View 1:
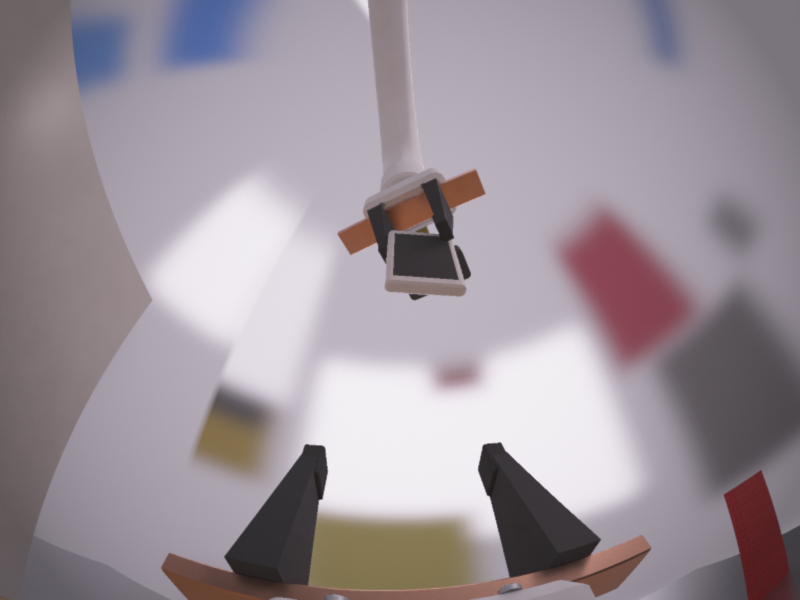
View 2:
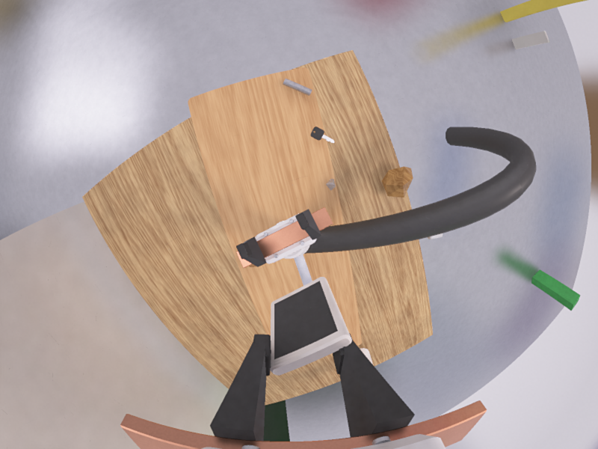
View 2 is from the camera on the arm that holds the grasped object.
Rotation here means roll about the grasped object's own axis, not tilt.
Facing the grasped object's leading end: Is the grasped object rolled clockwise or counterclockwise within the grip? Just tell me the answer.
clockwise
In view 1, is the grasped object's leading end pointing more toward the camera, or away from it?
toward
